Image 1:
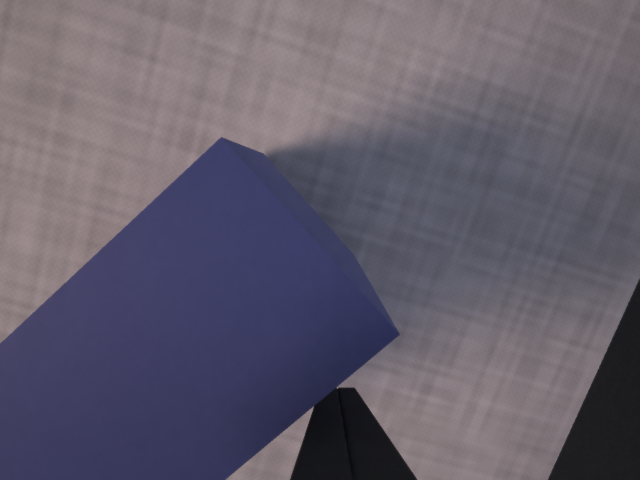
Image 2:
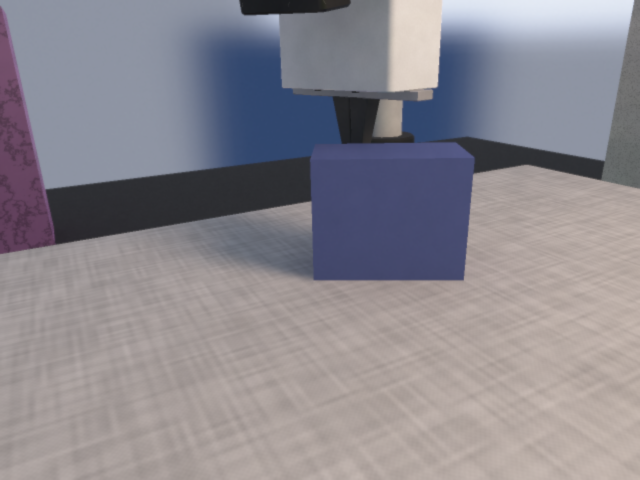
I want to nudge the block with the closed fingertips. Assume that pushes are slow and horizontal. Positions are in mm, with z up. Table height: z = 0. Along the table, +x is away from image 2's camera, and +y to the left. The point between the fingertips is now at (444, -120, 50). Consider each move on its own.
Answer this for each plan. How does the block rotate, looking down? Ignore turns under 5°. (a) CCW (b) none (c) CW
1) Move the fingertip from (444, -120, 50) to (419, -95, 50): a
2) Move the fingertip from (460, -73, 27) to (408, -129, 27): a
